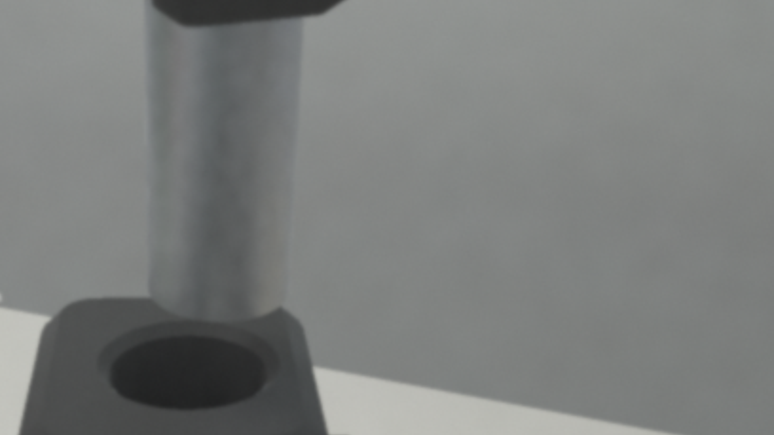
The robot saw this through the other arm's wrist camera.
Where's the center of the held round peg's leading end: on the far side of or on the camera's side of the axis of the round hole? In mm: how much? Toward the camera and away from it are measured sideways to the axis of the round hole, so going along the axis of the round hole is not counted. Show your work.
Tip at (218, 286), round hole at (187, 361)
Gap along the axis ≈ 8.6 mm
Pushed straight in, it lands at (218, 360)
Its miss has a component of 1.2 px away from the camera
Scale that way ≈ 4.64 px/mm
Offset = 1.2 / 4.64 = 0.3 mm
Answer: Far side, 0.3 mm
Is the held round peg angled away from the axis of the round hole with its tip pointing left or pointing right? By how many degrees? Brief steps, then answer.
Tip at (218, 286)
20 mm back along its center line: (222, 98)
If it were straight, that would be at (218, 94)
The difference has a component of 3.4 px right
At about 10.63 px/mm, that's 3.4 / 10.63 = 0.3 mm
Its tail end leans asin(0.3 / 20) = 1° that way, so its tip points left
Answer: Left, 1°
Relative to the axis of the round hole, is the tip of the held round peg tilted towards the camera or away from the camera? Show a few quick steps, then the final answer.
If it were straight, the held round peg would be seen about 65° from end-on
It's seen about 62° from end-on
Its tail end leans 65 - 62 = 3° towards the camera, so its tip points away from the camera
Answer: Away
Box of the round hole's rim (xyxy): [108, 325, 267, 403]
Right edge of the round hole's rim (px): (267, 361)
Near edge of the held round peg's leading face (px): (219, 321)
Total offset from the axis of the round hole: 3.2 mm
